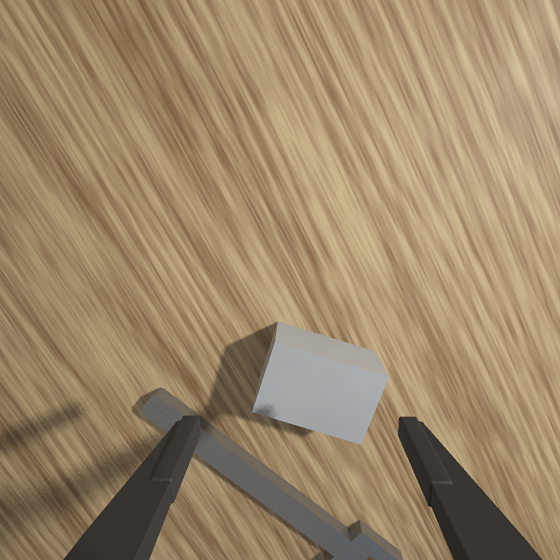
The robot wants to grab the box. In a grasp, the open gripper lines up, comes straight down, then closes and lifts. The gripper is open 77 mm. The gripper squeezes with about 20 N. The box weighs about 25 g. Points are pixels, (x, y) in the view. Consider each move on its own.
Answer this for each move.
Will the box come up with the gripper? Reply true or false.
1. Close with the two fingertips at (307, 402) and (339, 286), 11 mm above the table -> false
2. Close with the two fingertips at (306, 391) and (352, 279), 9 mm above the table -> false
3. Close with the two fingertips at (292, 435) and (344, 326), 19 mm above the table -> true
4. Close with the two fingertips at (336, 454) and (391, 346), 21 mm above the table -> true
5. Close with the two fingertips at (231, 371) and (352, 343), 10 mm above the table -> false
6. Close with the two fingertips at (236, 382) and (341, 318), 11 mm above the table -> false
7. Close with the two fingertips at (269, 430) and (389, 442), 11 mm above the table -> false
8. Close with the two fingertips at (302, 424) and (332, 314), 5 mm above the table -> true
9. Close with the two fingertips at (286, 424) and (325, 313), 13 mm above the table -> true
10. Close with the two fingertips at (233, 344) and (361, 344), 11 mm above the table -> false
